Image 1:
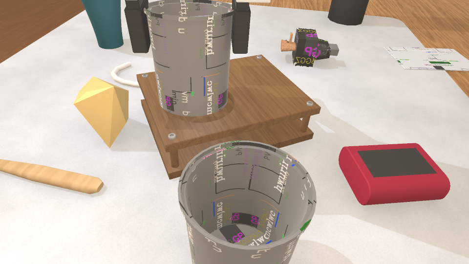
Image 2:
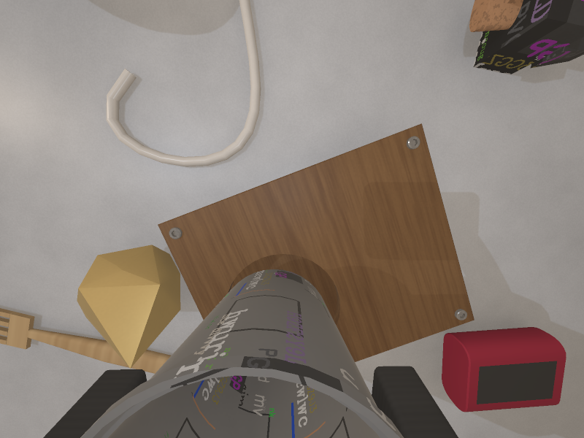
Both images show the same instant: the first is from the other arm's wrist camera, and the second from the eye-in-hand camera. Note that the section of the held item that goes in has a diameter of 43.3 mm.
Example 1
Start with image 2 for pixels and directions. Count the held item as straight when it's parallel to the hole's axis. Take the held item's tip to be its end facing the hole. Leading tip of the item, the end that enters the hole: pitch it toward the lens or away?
Toward the lens
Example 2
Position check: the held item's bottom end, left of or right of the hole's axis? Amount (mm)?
3.3 mm left
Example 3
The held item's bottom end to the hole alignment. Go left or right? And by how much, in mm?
3.3 mm right
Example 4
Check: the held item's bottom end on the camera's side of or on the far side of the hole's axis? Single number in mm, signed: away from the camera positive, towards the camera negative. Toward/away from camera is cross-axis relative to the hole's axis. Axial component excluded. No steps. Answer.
4.2
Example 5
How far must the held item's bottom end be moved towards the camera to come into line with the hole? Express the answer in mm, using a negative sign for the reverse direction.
4.2
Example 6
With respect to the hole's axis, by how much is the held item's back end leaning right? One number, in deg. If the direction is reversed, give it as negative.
-1
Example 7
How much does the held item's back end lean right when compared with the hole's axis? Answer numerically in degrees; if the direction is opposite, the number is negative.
-1
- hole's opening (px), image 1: [199, 101]
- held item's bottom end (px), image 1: [193, 99]
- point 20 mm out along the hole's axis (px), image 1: [199, 74]
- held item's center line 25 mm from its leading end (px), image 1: [192, 62]
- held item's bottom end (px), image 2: [274, 323]
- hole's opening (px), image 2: [283, 309]
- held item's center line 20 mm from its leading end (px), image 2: [269, 359]
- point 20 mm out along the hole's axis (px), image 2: [282, 345]
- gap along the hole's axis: 3.5 mm
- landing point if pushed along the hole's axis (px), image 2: [274, 318]
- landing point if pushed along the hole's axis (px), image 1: [194, 104]
